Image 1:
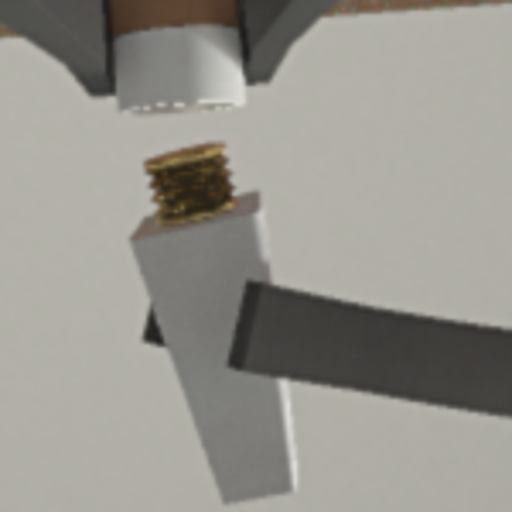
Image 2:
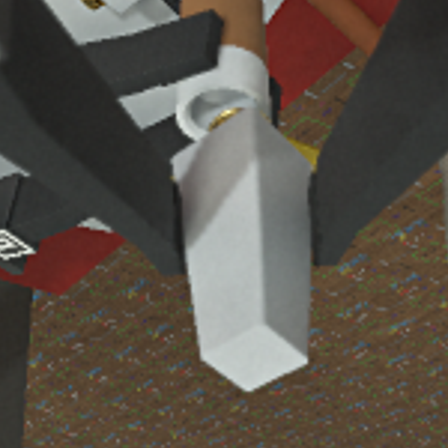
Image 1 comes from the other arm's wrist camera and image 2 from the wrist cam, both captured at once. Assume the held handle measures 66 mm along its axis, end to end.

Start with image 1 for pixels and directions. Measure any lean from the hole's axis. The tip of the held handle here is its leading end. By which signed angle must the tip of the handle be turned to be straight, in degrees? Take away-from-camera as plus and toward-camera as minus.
+8°
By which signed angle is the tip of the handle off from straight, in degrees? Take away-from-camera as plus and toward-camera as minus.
-8°
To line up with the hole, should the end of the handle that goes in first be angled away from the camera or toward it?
away
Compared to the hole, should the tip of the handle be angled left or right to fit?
Right.
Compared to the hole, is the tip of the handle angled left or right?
Left.
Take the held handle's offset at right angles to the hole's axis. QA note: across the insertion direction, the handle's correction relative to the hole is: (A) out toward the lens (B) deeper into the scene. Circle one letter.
A
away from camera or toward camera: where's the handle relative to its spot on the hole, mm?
away from camera, 4.6 mm
